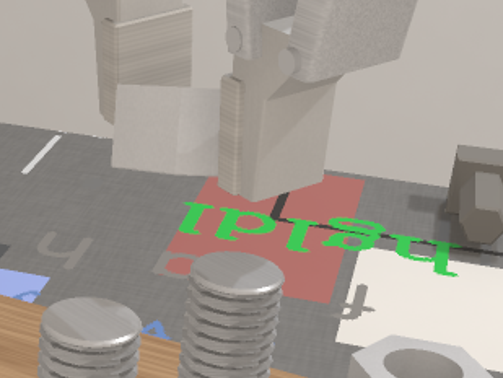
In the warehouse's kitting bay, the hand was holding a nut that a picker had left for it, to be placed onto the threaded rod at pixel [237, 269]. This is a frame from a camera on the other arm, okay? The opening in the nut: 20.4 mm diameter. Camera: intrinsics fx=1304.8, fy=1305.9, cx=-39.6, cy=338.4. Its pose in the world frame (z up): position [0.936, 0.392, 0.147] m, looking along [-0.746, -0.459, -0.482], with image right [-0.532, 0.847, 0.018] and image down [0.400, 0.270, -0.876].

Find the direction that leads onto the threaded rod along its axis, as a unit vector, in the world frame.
[0.00, 0.00, -1.00]
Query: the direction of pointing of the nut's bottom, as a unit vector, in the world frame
[0.28, 0.13, -0.95]
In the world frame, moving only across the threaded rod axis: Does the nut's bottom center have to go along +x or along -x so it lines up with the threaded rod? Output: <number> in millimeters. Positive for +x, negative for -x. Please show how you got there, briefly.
Move right ≈ 10.5 mm, along [-0.34, 0.94, 0.00]
Move to the far side ≈ -9.1 mm, along [-0.94, -0.34, 0.00]
x: 10.5 × -0.34 + -9.1 × -0.94 = 5.0 mm
So: 5.0
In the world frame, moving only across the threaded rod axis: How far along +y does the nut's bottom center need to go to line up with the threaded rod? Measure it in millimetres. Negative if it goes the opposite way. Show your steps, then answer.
Move right ≈ 10.5 mm, along [-0.34, 0.94, 0.00]
Move to the far side ≈ -9.1 mm, along [-0.94, -0.34, 0.00]
y: 10.5 × 0.94 + -9.1 × -0.34 = 13.0 mm
So: 13.0
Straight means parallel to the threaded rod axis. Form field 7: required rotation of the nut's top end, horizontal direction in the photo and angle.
Right, 2°
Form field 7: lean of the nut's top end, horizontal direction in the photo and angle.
Left, 2°
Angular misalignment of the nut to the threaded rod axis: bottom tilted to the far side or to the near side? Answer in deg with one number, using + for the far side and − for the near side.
-18
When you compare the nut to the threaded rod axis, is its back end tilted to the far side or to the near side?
far side
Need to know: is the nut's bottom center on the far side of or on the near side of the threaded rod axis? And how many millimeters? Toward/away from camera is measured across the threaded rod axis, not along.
9.1 mm to the far side
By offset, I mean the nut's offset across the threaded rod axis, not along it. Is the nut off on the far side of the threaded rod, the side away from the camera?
Yes
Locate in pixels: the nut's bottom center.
(197, 171)
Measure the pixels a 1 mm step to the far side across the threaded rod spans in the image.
2.0
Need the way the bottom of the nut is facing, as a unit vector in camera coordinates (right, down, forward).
[-0.05, 0.98, 0.19]
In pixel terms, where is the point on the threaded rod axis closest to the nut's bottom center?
(247, 192)
